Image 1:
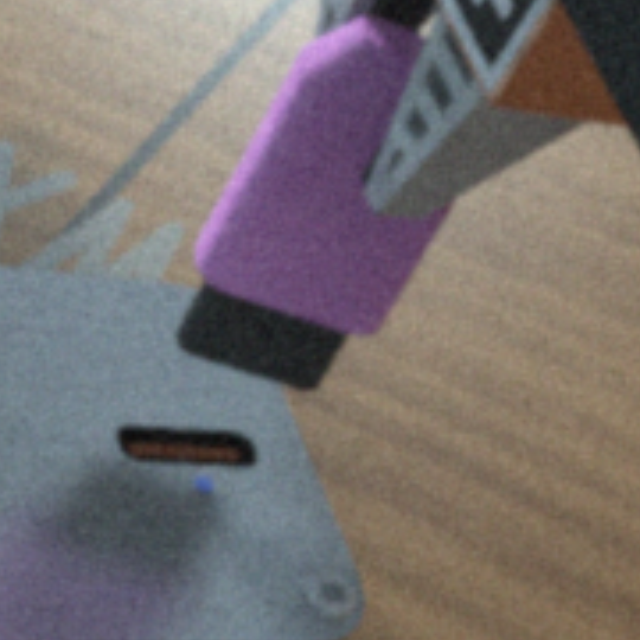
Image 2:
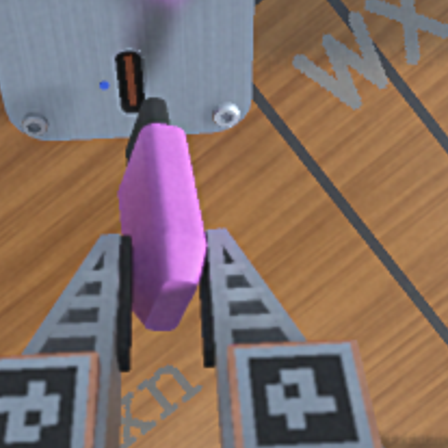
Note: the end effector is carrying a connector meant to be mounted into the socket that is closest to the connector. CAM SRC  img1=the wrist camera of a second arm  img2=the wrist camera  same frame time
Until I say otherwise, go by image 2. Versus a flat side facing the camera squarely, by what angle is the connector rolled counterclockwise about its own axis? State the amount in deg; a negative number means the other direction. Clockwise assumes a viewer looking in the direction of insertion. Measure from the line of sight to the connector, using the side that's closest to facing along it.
-21.9
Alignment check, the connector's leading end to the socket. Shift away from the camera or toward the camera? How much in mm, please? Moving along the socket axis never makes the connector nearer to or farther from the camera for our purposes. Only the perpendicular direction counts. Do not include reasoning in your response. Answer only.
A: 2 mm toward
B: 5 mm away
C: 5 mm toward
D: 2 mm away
A
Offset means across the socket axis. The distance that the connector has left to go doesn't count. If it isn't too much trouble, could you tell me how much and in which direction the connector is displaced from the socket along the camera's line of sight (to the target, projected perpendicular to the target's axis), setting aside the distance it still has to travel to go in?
2 mm away from the camera
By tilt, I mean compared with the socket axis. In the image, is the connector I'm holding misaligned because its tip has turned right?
No
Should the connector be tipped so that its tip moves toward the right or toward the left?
Its tip should move toward the right.
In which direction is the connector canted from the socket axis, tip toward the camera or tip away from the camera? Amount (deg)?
0.1 degrees toward
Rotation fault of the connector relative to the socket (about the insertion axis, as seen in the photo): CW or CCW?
CW
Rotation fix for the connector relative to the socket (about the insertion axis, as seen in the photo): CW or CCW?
CCW
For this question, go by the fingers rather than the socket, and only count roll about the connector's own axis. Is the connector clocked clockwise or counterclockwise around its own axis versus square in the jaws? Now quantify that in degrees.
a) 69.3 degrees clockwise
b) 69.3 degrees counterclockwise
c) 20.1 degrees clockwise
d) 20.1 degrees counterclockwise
c
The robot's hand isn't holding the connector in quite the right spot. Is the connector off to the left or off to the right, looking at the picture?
It's off to the right.
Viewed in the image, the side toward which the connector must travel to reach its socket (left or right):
Left
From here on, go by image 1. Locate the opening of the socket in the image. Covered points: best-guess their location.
(188, 446)
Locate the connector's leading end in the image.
(247, 361)
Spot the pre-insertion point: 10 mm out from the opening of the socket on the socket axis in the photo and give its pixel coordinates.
(228, 385)
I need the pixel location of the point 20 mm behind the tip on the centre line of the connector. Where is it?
(327, 218)
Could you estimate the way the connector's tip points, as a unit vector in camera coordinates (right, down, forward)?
[-0.54, 0.73, 0.42]
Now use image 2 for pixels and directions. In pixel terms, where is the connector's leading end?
(145, 127)
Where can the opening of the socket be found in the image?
(130, 83)
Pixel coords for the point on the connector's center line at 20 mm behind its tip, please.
(155, 202)
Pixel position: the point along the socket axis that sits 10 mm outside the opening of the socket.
(129, 115)
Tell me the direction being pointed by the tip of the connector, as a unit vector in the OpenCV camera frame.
[-0.12, -0.66, 0.74]
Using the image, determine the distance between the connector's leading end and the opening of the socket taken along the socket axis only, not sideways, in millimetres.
11
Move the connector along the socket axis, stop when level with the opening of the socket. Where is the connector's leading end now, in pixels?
(145, 93)
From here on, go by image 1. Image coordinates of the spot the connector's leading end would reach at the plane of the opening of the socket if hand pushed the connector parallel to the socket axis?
(203, 427)
